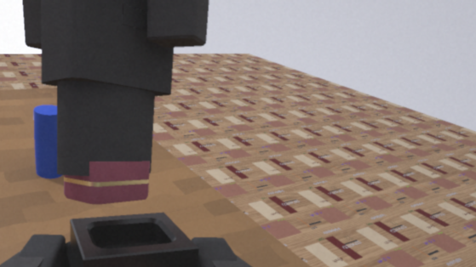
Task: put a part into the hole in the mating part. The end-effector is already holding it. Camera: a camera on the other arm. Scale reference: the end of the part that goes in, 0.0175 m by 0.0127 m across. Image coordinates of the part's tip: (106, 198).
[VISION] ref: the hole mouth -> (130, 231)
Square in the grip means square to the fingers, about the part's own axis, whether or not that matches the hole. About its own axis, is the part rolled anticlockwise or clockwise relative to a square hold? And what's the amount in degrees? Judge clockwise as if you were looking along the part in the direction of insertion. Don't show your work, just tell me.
clockwise, 25 degrees
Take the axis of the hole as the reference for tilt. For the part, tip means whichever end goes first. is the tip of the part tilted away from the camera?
no
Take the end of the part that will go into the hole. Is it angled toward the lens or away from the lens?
Toward the lens
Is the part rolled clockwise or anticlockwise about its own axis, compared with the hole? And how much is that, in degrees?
anticlockwise, 26 degrees
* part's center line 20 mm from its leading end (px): (109, 110)
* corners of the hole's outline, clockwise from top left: (88, 223), (155, 218), (175, 240), (98, 247)
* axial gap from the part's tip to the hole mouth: 9.4 mm
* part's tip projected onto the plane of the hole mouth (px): (106, 234)
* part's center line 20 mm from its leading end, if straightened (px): (108, 110)
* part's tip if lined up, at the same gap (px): (131, 196)
